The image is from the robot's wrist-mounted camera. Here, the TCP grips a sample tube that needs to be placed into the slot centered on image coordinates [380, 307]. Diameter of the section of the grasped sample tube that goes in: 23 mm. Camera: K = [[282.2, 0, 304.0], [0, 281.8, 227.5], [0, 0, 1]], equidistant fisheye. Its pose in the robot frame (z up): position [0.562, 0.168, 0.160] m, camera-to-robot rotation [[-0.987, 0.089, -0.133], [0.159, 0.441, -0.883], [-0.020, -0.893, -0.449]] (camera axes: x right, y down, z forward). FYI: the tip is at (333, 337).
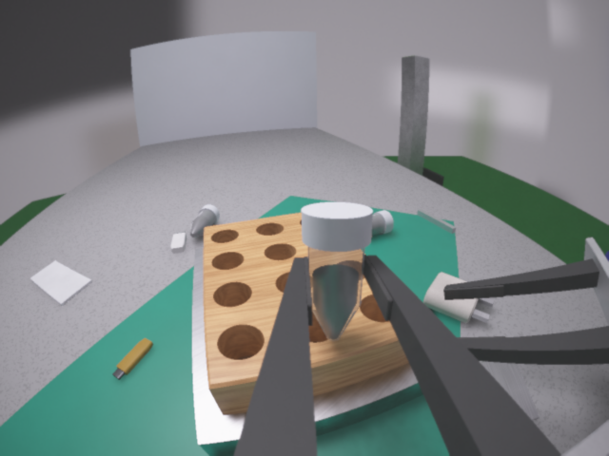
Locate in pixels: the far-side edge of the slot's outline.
(381, 293)
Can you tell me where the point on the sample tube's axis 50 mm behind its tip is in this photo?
(336, 238)
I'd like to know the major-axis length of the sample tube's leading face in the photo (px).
12 px
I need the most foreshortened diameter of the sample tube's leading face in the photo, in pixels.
7 px
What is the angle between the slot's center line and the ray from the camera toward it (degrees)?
48°
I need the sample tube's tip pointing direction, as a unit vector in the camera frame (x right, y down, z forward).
[0.02, 0.96, 0.29]
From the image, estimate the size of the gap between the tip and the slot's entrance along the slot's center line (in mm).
4.0 mm
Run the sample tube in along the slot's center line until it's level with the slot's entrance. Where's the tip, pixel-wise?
(332, 342)
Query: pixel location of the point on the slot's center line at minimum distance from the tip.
(381, 301)
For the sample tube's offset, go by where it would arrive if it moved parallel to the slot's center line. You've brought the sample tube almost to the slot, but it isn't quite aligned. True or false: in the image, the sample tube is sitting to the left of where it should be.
True
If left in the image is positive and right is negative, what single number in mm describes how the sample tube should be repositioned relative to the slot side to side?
-21.9 mm
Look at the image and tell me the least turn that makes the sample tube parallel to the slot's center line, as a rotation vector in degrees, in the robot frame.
[-10, 2, 0]
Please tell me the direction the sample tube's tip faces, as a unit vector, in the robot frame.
[0.03, 0.17, -0.99]
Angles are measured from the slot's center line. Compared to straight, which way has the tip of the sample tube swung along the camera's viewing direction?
Toward the camera
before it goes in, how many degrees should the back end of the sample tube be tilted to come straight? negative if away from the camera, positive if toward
+10°
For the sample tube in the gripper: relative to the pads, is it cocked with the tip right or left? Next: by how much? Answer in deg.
0°
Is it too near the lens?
Yes
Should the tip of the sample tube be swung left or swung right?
It should be swung left.
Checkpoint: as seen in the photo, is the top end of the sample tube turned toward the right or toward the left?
left
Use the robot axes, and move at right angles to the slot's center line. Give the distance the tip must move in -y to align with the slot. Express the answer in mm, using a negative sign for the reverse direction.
19.2
